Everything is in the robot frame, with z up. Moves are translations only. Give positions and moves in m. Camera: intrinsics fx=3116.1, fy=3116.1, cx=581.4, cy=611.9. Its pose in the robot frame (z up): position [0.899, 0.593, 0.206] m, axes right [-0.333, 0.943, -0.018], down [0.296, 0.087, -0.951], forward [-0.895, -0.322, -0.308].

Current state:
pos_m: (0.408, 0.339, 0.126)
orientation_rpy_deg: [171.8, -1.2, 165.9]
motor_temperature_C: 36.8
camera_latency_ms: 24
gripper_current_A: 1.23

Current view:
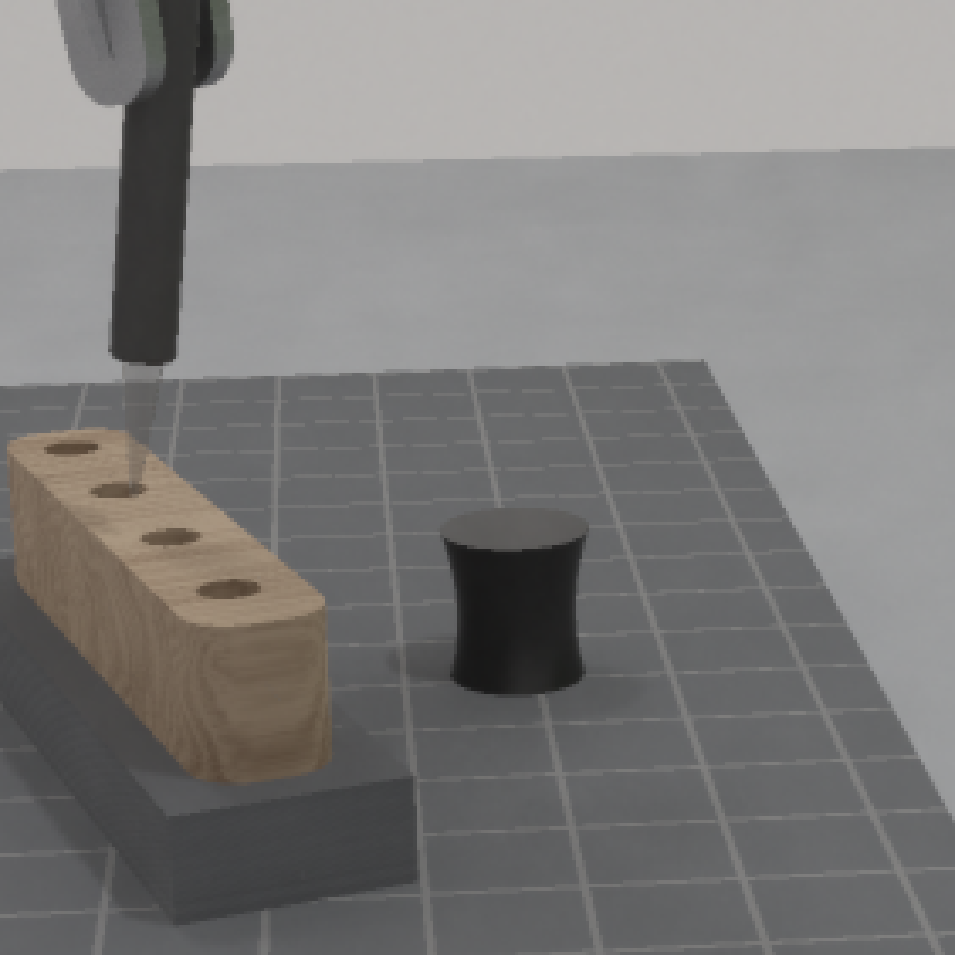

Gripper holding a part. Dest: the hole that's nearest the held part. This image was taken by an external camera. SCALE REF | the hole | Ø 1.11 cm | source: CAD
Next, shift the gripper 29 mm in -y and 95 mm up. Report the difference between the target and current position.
(0.000, -0.029, 0.095)
